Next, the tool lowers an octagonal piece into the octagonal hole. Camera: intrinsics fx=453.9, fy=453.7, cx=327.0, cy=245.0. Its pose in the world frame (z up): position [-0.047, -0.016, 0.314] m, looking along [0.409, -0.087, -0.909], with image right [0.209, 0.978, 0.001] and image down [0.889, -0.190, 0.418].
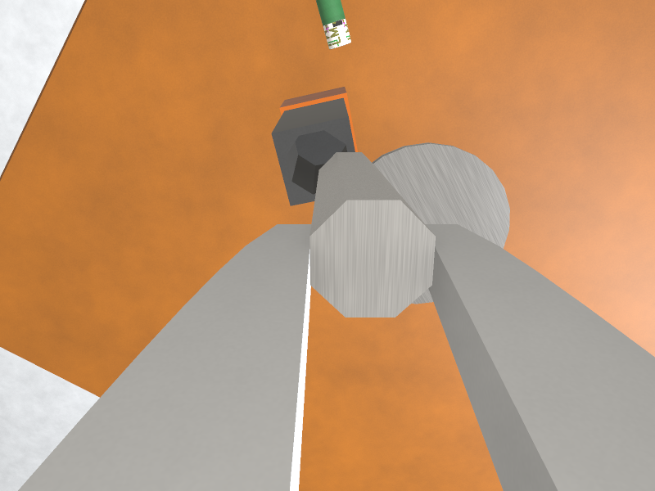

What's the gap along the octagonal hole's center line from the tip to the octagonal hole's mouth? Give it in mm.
Unclear when looking along the axis: about 0 to 17 mm. A side view would settle it.
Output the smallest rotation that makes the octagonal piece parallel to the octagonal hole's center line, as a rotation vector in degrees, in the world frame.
[2, 8, 0]
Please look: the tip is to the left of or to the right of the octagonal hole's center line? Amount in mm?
Right, 14 mm
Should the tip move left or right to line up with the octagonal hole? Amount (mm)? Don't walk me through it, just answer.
Left, 14 mm
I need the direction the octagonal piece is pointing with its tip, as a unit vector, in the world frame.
[0.14, -0.03, -0.99]
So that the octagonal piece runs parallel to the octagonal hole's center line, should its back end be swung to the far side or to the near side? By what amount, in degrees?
Far side, 8.0°
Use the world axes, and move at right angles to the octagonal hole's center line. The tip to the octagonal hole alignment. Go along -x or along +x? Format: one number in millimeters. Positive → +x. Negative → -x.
-11
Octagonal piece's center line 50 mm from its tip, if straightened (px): [354, 221]
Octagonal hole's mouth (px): [318, 163]
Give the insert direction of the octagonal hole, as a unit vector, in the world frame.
[0.00, 0.00, -1.00]
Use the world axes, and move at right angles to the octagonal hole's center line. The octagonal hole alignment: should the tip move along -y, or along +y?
-y
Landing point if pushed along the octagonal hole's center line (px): [348, 180]
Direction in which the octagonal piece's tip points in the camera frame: [0.00, -0.29, 0.96]
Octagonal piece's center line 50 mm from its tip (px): [354, 203]
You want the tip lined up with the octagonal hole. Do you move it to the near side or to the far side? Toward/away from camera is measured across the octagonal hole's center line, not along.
Near side
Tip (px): [348, 182]
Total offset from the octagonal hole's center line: 16 mm
